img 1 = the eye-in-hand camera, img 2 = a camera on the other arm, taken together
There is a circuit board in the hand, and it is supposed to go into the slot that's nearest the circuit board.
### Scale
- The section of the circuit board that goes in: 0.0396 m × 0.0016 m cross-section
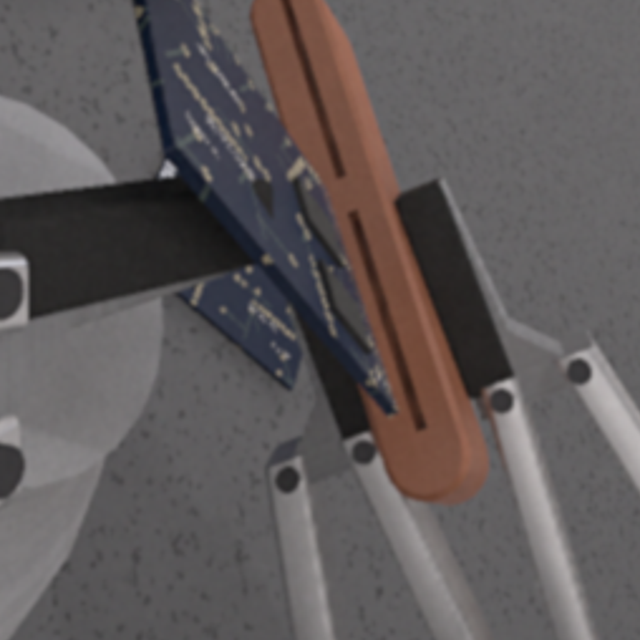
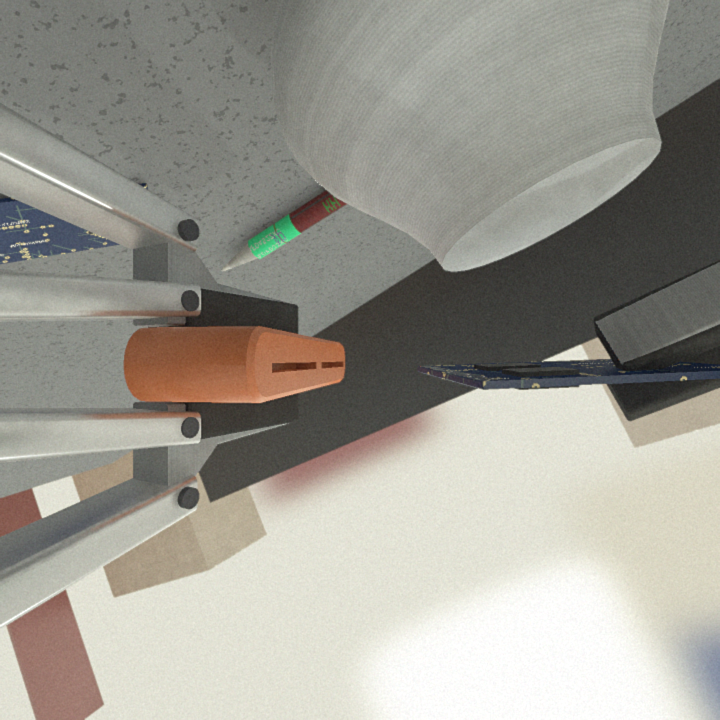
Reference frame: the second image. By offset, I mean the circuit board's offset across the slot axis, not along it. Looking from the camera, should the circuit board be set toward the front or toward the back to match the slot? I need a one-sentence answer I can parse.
It should be set toward the back.
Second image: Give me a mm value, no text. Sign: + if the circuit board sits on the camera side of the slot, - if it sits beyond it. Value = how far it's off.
3.6
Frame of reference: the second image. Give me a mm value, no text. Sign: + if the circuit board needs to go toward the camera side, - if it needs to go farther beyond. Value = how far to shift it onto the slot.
-3.6
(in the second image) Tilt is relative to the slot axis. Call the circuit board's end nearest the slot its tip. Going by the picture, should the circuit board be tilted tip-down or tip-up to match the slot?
tip-up
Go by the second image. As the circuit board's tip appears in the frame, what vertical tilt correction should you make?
Tip tilted up
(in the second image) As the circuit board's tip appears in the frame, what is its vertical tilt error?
Tip tilted down
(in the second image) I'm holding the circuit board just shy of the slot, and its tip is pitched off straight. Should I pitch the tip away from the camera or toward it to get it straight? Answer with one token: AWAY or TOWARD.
AWAY
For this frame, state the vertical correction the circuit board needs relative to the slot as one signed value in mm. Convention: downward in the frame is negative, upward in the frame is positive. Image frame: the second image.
+2.1 mm
